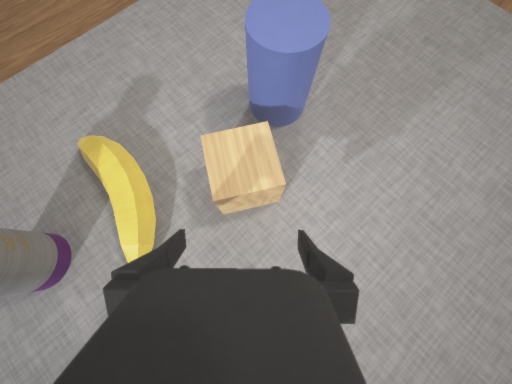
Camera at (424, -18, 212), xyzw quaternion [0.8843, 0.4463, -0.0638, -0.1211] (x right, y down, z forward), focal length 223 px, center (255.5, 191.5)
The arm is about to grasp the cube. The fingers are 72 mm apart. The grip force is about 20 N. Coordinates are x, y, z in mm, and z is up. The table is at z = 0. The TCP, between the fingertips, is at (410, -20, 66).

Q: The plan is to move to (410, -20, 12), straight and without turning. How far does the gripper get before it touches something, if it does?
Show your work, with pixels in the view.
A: Path of the gripper's tip: (241, 238) to (245, 242)
Height above the table: 66 mm to 12 mm
Nothing is in the way.
Answer: All the way
